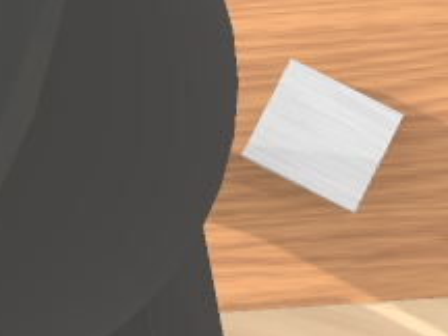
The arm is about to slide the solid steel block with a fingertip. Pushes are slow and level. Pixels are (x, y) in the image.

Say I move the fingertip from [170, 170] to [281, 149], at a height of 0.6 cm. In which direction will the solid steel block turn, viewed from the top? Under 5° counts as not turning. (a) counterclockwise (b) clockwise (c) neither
c
